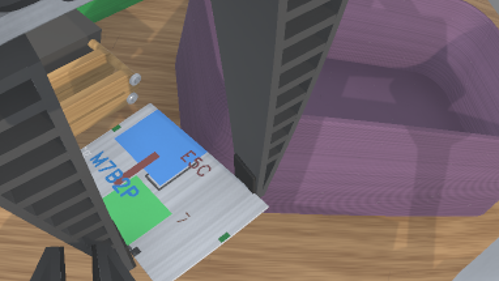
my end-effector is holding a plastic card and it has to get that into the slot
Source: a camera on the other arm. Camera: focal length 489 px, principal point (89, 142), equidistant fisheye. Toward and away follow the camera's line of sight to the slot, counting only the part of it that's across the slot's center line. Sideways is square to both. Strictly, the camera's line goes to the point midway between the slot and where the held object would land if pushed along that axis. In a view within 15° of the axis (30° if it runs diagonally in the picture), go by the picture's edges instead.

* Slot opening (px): (82, 116)
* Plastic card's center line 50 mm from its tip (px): (164, 192)
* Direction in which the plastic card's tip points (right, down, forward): [-0.47, -0.52, 0.71]
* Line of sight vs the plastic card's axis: 45°
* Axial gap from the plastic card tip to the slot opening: 11.8 mm
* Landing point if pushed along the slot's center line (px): (91, 117)

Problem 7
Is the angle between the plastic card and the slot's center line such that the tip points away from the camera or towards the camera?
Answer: Away

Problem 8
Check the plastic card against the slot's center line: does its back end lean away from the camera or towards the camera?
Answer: Towards

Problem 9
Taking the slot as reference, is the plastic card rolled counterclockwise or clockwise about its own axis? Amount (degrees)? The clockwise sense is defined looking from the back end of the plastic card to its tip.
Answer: Counterclockwise, 15°

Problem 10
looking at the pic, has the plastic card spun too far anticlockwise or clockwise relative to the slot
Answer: anticlockwise

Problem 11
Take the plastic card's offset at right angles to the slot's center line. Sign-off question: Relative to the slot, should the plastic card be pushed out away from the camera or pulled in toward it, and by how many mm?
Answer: In toward the camera, 7.5 mm

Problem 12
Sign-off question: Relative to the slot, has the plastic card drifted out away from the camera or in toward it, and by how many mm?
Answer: Out away from the camera, 7.5 mm
